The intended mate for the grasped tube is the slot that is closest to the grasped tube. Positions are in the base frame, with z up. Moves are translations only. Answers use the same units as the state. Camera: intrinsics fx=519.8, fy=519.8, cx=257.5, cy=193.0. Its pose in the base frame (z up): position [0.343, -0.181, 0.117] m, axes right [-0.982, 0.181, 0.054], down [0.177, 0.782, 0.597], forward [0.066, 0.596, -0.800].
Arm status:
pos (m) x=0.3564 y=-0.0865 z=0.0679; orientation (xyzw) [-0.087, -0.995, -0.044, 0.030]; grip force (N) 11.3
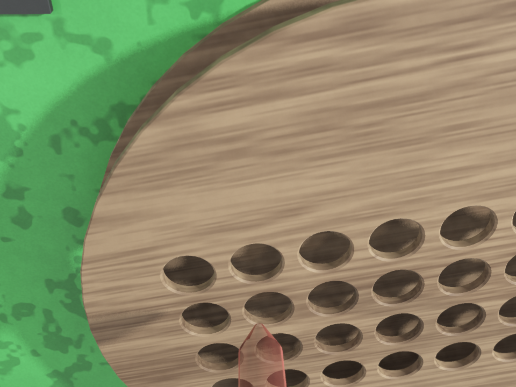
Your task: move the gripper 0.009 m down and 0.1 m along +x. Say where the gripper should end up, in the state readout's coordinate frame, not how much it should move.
x=0.4564 y=-0.0865 z=0.0589
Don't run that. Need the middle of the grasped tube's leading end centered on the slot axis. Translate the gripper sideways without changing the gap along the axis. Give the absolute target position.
x=0.3553 y=-0.0909 z=0.0679
